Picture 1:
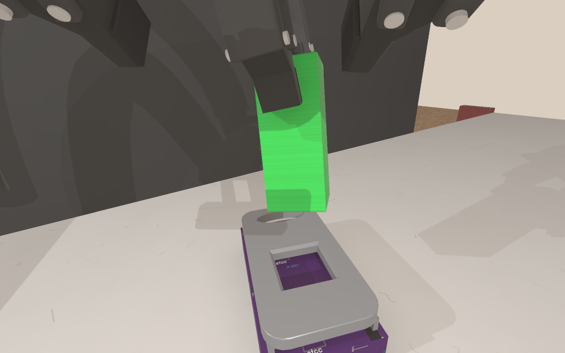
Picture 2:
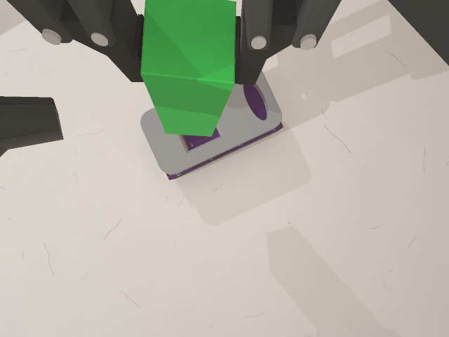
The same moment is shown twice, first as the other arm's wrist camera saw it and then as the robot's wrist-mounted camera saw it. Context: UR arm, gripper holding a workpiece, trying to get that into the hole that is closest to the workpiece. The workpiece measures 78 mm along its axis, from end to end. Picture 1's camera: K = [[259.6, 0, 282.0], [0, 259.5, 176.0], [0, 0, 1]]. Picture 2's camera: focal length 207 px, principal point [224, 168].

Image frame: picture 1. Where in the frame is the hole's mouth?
[302, 263]

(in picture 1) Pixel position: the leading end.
[301, 202]

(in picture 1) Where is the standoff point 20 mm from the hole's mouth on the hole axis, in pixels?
[301, 237]

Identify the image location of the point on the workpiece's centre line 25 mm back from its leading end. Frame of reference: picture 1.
[297, 161]

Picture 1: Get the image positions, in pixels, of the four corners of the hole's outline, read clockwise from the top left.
[272, 251], [317, 243], [336, 276], [283, 287]

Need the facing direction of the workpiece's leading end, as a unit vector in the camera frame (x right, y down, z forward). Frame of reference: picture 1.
[0.09, 0.97, 0.21]

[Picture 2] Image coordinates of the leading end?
[190, 113]

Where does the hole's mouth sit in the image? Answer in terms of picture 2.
[196, 127]

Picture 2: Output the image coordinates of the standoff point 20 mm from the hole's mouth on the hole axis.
[193, 122]

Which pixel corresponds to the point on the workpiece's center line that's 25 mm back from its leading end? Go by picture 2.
[190, 98]

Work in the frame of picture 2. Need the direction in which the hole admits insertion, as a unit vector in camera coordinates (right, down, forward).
[0.01, 0.01, 1.00]

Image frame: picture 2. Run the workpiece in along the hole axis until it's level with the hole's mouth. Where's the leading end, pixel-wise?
[198, 126]

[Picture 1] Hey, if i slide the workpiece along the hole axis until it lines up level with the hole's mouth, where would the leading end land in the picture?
[301, 261]

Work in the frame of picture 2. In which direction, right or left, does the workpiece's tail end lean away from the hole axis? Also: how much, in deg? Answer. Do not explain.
10.1° right

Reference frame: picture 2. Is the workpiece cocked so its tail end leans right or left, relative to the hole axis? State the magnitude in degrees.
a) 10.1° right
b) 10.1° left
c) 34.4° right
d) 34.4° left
a

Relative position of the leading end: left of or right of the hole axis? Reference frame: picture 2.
Right

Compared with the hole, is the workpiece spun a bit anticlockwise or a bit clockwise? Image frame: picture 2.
clockwise

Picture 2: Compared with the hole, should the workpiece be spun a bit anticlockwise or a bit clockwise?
anticlockwise

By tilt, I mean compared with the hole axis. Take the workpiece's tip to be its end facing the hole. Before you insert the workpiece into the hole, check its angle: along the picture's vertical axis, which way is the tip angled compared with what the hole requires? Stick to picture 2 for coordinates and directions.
Down

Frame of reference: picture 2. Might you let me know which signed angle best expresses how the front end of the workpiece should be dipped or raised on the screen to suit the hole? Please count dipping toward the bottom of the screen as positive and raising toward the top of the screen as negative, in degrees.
-4.7°

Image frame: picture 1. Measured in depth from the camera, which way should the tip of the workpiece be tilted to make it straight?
Away from the camera

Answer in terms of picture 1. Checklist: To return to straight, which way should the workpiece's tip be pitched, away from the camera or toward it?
The tip should be pitched 10.7° away from the camera.
